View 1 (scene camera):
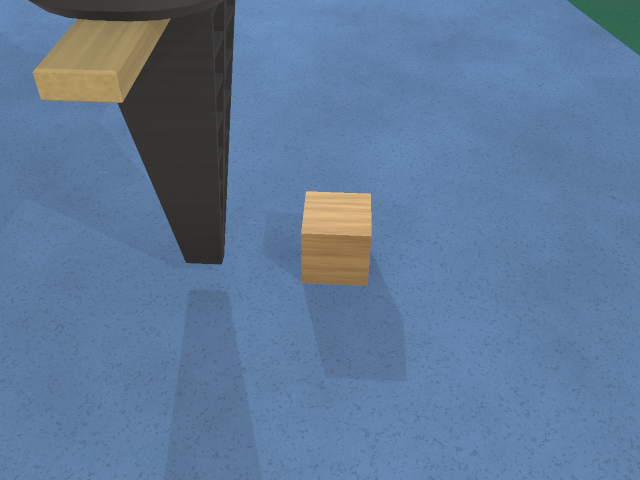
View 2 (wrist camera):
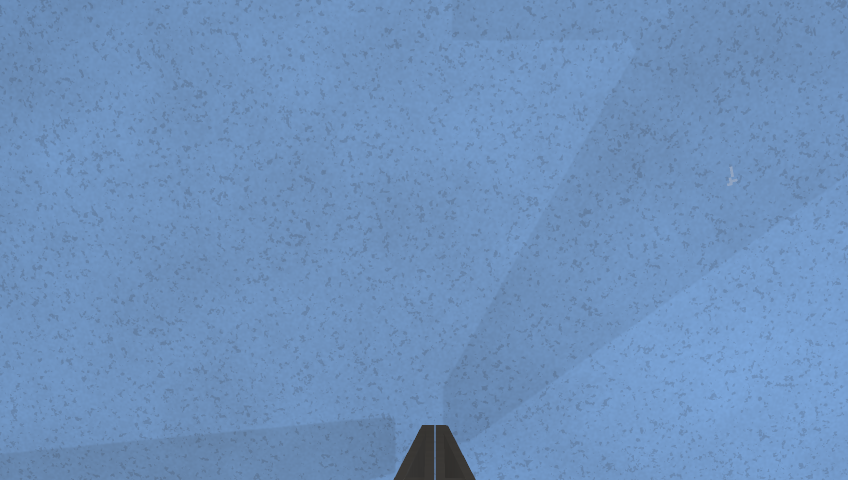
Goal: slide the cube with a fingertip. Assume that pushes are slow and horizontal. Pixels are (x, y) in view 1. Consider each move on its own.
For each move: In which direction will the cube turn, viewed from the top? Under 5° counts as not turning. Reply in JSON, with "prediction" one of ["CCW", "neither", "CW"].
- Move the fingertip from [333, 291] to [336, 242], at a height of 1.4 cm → {"prediction": "neither"}
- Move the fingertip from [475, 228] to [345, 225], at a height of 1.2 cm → {"prediction": "CCW"}
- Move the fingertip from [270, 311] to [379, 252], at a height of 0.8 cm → {"prediction": "CCW"}
